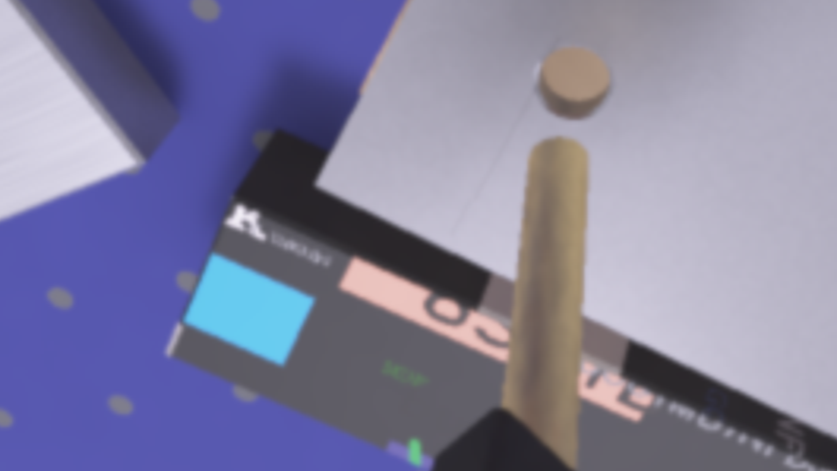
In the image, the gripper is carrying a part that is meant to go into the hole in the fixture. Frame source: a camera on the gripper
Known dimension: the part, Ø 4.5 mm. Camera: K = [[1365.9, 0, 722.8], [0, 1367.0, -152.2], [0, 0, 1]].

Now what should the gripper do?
Swing the part's rear end 7° left and 13° closer to the camera, pivoting on its tip. Move the part 1.7 mm closer to the camera. Then guide it straight in.
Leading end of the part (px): [558, 160]
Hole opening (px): [573, 82]
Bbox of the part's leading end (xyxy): [528, 136, 589, 184]
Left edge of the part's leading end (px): [528, 155]
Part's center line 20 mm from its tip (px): [542, 380]
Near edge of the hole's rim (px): [582, 49]
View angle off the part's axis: 40°
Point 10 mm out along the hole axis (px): [559, 134]
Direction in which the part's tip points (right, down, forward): [-0.06, -0.45, 0.89]
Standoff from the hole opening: 10.7 mm
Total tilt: 15°
